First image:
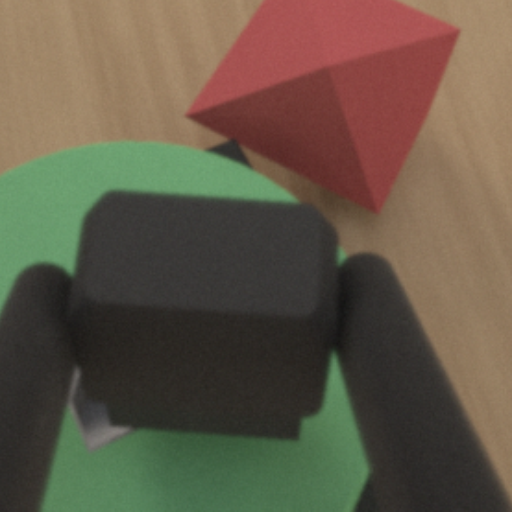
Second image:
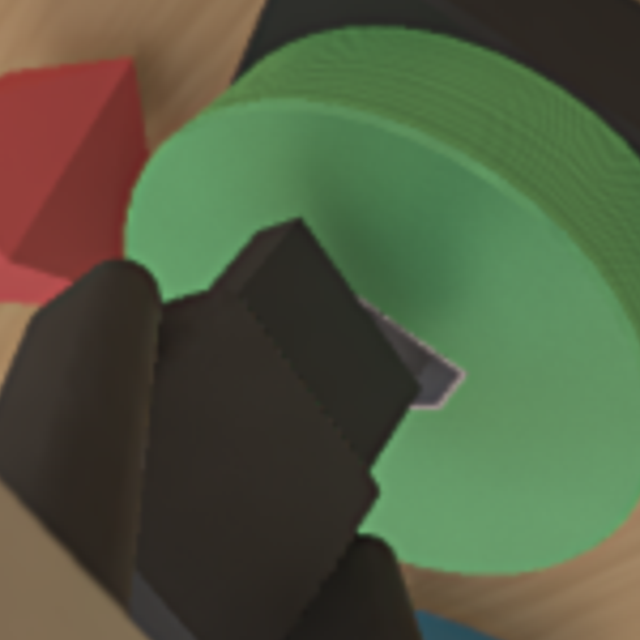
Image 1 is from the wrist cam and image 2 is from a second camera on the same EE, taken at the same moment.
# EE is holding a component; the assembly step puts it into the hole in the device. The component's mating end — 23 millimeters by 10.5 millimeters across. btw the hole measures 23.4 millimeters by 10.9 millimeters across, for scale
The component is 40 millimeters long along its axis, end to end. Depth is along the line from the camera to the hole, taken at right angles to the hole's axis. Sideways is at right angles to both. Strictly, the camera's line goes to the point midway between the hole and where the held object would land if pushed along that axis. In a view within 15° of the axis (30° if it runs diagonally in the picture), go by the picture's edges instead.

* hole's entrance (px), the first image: (158, 369)
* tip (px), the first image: (208, 391)
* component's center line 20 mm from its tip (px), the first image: (206, 329)
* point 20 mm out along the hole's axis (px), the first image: (162, 302)
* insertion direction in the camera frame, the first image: [-0.07, 0.64, 0.76]
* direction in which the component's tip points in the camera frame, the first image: [-0.02, 0.62, 0.79]
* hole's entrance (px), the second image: (354, 337)
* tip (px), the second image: (326, 313)
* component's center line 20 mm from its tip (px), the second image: (229, 443)
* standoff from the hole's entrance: 5.6 mm
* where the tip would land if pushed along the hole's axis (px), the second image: (353, 282)
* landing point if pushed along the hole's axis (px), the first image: (206, 409)
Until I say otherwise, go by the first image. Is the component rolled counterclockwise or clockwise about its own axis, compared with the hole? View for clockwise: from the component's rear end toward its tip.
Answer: clockwise
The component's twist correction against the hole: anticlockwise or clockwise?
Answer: The twist correction is anticlockwise.
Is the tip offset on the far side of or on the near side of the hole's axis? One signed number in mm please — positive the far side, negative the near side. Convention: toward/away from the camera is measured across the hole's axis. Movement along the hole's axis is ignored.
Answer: -4.6
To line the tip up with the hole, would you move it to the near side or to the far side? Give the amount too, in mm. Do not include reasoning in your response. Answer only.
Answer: 4.6 mm to the far side
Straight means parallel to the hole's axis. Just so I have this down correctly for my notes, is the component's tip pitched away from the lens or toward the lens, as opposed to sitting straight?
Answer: Away
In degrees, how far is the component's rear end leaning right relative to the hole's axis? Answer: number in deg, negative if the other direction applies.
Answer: -3
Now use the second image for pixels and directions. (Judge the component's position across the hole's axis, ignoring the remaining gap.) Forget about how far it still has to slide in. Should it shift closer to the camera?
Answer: No
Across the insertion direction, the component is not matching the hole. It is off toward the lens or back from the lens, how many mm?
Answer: Toward the lens, 6.9 mm.
